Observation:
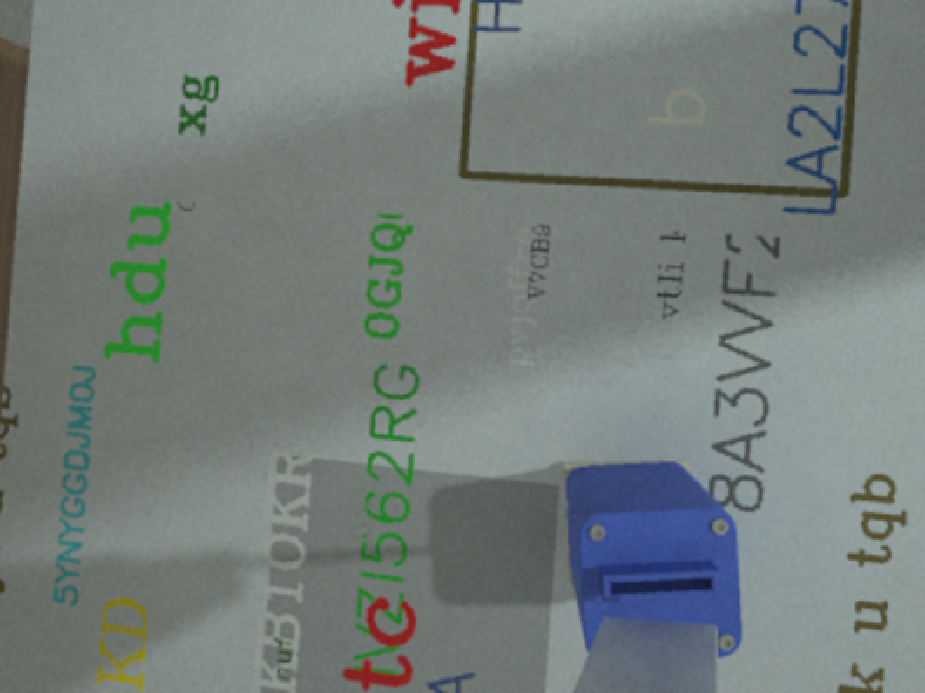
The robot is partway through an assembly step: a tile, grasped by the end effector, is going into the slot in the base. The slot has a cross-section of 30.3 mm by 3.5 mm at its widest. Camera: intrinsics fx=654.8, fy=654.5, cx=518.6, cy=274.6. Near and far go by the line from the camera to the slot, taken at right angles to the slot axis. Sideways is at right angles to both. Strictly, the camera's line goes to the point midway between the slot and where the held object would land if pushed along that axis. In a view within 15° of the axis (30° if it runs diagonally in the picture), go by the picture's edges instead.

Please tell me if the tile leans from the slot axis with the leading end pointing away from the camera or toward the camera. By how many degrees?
Away, 11°
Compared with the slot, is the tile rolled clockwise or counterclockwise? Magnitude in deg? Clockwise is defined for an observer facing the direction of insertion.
Counterclockwise, 1°
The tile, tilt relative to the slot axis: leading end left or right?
Right
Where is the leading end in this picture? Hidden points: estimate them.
(659,625)
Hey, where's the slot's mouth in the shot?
(661,587)
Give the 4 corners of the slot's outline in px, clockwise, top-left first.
(610,583), (712,578), (712,590), (610,595)
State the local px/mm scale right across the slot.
3.4
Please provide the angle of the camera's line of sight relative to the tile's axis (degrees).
23°
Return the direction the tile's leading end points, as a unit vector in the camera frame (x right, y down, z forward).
[0.29, 0.10, 0.95]
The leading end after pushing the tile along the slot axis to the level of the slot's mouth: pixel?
(643,588)
